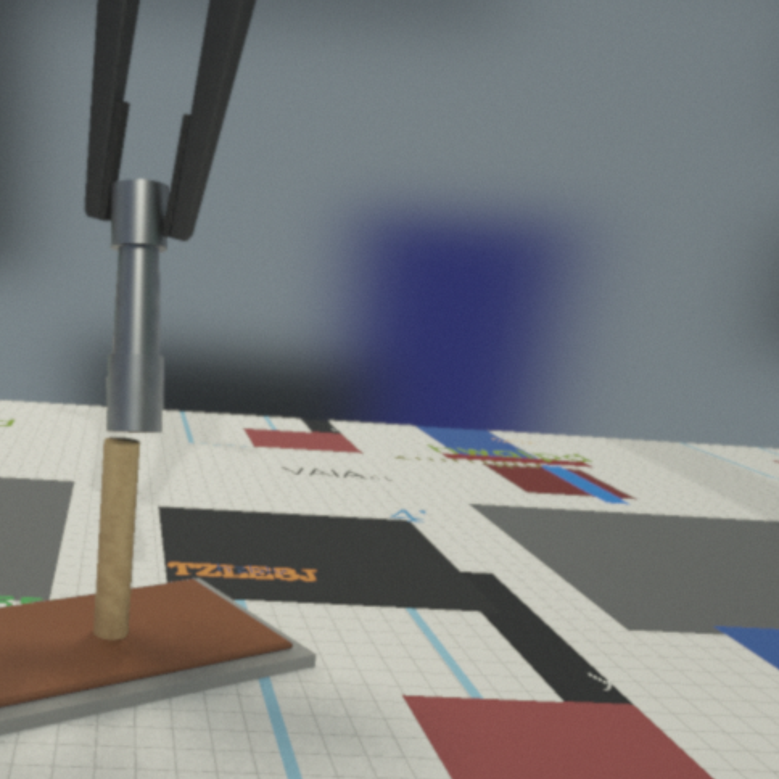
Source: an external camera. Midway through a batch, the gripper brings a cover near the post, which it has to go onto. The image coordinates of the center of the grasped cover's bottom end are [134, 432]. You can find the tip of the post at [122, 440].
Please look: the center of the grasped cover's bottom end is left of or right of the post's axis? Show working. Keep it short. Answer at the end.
Lower end at [134, 432], post at [122, 440]
Gap along the axis ≈ 2.2 mm
Pushed straight on, it lands at [133, 440]
Its miss has a component of 11.5 px right
Scale that way ≈ 3.6 px/mm
Offset = 11.5 / 3.6 = 3.2 mm
Answer: right
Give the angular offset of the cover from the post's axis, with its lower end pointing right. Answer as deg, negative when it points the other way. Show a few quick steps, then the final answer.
Lower end at [134, 432]
50 mm back along its center line: [138, 251]
If it were straight, that would be at [145, 248]
The difference has a component of 6.5 px left
At about 3.7 px/mm, that's 6.5 / 3.7 = 1.8 mm
Its top leans asin(1.8 / 50) = 2° that way, so its lower end points right
Answer: 2
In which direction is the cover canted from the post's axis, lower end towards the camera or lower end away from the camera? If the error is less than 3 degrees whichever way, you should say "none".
towards
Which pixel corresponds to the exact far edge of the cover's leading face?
[134, 432]
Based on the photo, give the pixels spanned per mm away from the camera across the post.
0.8
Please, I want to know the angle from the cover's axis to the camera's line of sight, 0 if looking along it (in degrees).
90 degrees
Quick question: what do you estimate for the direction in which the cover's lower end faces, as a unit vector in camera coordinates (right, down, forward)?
[-0.03, 1.00, 0.06]
